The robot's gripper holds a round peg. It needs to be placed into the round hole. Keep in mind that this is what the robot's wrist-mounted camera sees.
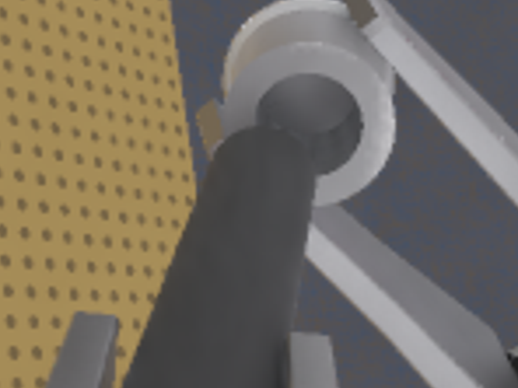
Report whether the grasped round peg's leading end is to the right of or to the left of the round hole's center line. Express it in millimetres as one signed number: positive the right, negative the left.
-7.0

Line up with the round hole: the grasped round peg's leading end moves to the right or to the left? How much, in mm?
Right, 7.0 mm

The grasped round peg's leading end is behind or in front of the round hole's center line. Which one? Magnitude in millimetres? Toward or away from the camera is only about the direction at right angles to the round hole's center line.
Behind, 8.6 mm

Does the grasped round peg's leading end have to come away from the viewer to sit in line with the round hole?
No

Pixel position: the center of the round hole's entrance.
[308, 125]

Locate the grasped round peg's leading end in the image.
[263, 173]

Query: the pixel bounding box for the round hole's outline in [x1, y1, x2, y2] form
[253, 72, 363, 177]

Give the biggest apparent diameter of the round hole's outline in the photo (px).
110 px

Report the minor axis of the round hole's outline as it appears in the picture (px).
104 px

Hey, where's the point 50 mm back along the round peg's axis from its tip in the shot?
[225, 312]

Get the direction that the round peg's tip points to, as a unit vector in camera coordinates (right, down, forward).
[0.07, -0.32, 0.94]

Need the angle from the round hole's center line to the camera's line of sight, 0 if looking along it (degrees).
18°

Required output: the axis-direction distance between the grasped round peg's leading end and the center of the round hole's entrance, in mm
0.6 mm

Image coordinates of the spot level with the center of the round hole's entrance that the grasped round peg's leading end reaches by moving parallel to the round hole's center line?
[264, 171]
